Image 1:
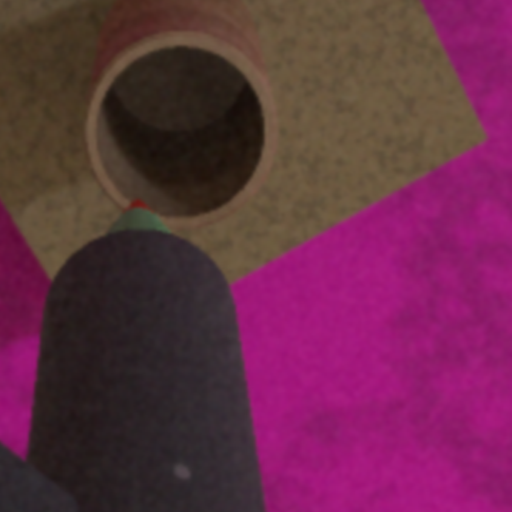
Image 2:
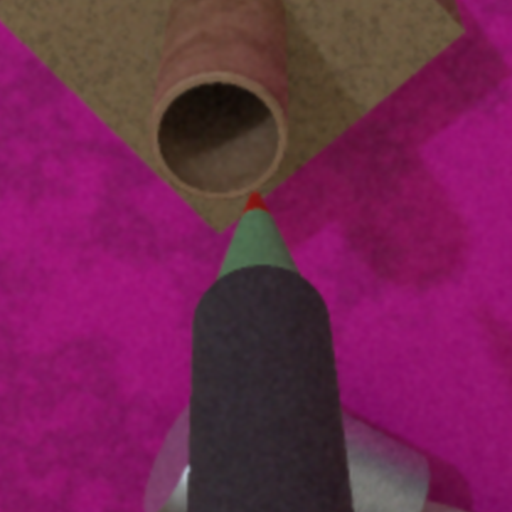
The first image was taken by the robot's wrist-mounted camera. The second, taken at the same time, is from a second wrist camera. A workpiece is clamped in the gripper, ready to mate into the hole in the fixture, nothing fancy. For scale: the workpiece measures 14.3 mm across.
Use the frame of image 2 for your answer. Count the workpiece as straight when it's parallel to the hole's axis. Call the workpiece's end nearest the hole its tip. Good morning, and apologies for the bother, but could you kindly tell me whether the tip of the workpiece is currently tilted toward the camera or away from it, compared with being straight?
Away
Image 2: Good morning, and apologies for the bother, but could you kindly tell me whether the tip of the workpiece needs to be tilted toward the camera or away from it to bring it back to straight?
Toward
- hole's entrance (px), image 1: (180, 133)
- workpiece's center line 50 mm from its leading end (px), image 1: (141, 445)
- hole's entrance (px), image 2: (218, 138)
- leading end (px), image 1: (137, 207)
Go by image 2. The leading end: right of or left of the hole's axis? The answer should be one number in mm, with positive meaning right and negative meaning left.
+5.0
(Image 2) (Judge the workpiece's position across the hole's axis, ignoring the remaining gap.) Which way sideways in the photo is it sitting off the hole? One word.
right
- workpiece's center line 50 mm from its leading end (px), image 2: (267, 461)
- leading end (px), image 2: (255, 197)
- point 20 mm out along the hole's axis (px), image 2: (212, 219)
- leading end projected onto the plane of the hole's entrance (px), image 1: (139, 179)
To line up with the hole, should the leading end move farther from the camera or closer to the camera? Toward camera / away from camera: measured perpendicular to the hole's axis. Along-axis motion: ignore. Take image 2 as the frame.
closer
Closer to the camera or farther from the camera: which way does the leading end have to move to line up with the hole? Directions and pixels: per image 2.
closer
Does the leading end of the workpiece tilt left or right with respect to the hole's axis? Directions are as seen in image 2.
left
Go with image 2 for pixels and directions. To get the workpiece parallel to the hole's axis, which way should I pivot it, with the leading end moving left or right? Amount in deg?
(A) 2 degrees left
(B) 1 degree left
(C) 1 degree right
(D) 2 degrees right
D
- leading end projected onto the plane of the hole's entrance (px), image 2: (256, 158)
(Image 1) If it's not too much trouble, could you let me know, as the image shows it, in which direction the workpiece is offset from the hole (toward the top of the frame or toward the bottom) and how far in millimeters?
Toward the bottom of the frame, 4.2 mm
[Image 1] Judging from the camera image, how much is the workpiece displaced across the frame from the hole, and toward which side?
3.7 mm toward the left
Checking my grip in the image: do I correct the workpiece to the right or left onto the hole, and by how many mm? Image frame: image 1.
Right, 3.7 mm
